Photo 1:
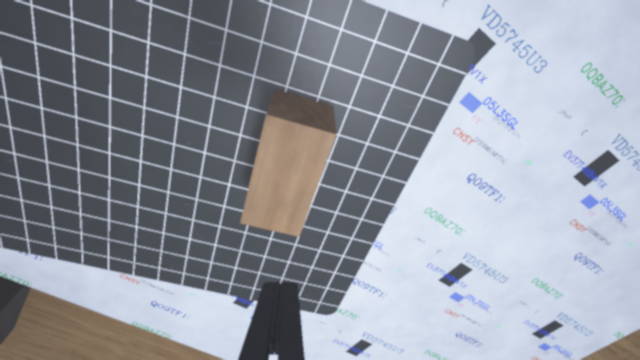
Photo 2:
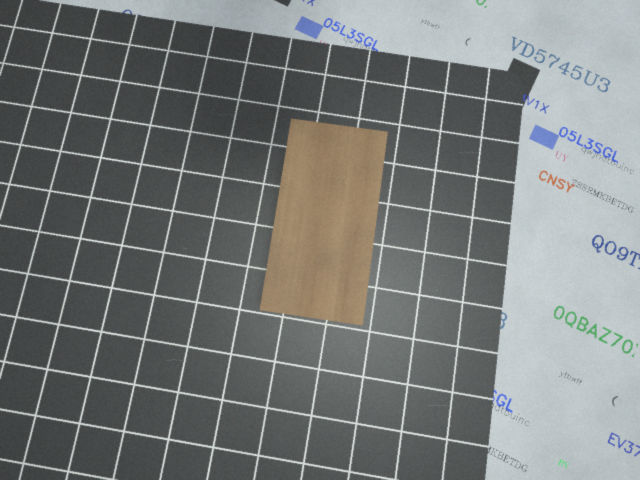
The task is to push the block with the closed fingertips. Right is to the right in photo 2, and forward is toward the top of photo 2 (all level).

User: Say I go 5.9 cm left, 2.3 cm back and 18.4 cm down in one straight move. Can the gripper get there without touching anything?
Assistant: Yes.
